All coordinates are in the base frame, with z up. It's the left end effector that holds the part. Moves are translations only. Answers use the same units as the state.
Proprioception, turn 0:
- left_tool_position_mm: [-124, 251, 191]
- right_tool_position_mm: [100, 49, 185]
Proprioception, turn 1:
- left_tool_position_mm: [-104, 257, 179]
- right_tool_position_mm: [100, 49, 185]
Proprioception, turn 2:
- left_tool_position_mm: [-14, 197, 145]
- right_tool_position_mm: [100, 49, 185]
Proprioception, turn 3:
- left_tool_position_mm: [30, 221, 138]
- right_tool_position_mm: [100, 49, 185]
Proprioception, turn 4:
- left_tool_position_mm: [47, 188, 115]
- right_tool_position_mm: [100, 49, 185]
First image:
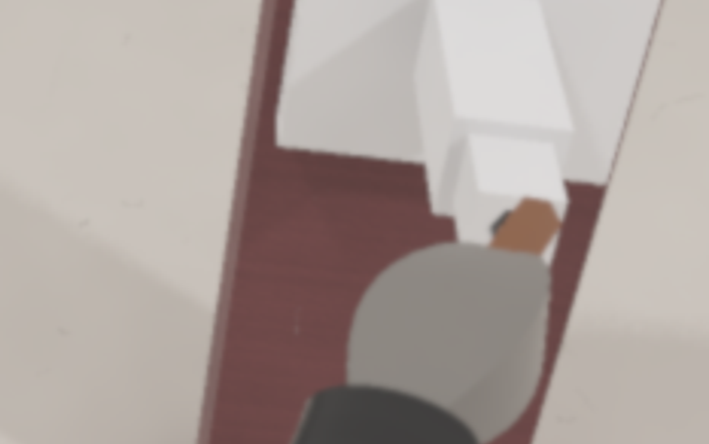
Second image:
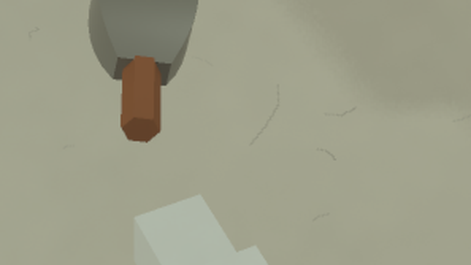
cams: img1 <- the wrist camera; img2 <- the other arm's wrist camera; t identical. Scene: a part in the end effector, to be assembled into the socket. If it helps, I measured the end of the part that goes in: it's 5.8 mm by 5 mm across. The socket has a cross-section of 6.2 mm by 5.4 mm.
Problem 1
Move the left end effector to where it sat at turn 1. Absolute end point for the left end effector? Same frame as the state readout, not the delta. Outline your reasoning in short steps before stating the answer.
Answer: Now at [47, 188, 115]
Move by [-151, 69, 64]
x: 47 - 151 = -104
y: 188 + 69 = 257
z: 115 + 64 = 179
Final answer: [-104, 257, 179]
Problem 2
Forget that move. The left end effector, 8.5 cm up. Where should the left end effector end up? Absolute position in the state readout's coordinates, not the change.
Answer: [47, 188, 200]
